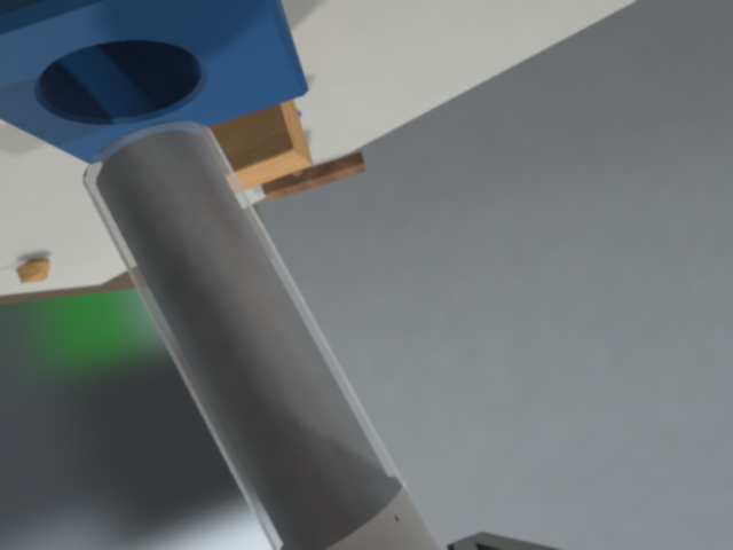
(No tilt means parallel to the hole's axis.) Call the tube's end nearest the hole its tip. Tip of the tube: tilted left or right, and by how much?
Left by 11°

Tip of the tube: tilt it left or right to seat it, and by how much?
Right by 11°

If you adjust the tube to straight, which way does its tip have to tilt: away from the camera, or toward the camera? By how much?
Toward the camera, 4 degrees

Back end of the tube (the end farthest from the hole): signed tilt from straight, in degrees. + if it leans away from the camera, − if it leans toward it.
-4°

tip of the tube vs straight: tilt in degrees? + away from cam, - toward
+4°
